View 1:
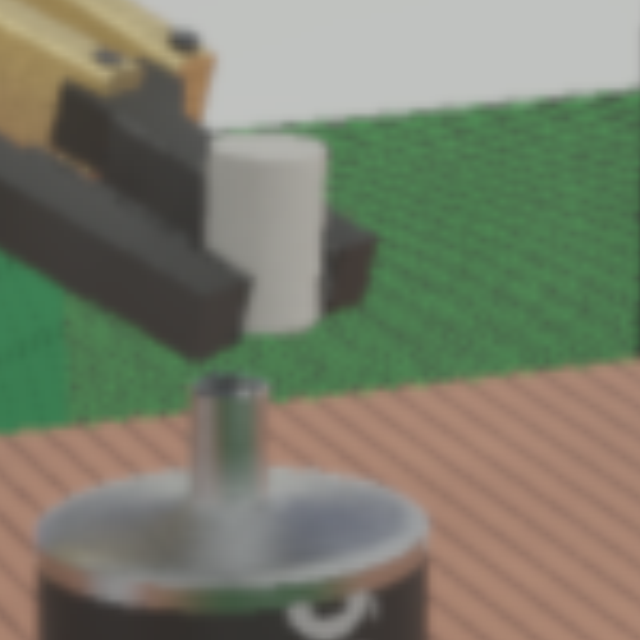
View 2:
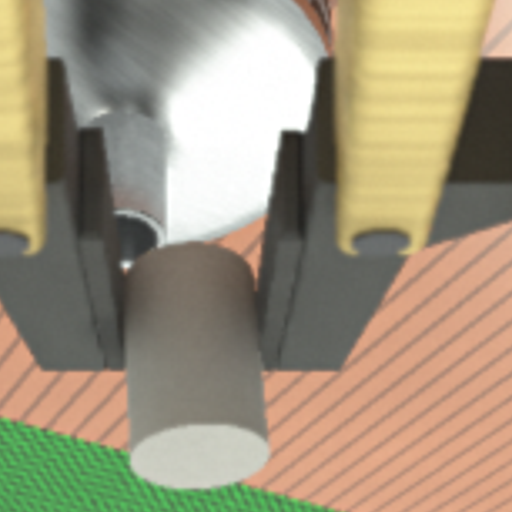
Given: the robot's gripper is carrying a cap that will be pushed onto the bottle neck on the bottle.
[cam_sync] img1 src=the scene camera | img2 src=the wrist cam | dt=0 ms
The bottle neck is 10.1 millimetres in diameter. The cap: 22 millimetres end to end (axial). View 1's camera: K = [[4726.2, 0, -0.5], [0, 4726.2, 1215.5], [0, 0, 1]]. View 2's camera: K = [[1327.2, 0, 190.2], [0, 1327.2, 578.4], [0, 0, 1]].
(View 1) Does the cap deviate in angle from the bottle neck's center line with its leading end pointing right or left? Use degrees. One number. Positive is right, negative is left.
-4

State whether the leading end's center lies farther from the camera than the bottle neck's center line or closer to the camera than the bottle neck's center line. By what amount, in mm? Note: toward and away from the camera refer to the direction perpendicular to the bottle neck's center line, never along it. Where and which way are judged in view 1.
farther, 6.3 mm

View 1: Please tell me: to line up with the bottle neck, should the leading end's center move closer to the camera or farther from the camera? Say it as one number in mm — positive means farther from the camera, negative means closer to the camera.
-6.3

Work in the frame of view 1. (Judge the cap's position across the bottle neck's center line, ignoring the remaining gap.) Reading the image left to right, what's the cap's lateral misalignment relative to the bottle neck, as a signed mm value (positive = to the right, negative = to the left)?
+3.9 mm

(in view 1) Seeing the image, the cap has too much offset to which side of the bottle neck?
The right

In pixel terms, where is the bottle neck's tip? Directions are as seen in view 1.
(228, 384)

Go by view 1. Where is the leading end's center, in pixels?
(258, 319)

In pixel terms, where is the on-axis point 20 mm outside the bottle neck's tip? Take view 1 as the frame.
(225, 224)

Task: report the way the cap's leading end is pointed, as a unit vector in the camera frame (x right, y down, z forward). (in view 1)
[-0.03, 0.90, 0.43]

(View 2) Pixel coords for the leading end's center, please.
(187, 280)

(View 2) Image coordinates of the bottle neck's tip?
(121, 239)

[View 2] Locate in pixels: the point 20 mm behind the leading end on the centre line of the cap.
(199, 444)

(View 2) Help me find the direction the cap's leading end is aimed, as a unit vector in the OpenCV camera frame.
[-0.06, -0.93, 0.37]

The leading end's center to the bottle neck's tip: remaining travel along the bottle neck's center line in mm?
6.5 mm

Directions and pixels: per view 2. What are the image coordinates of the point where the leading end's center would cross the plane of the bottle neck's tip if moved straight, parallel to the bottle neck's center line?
(187, 231)

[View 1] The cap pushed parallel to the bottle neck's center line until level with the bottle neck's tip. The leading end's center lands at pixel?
(258, 370)

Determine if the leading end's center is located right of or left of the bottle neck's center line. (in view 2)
right

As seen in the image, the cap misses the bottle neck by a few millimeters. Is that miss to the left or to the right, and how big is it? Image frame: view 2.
To the right, 7.2 mm
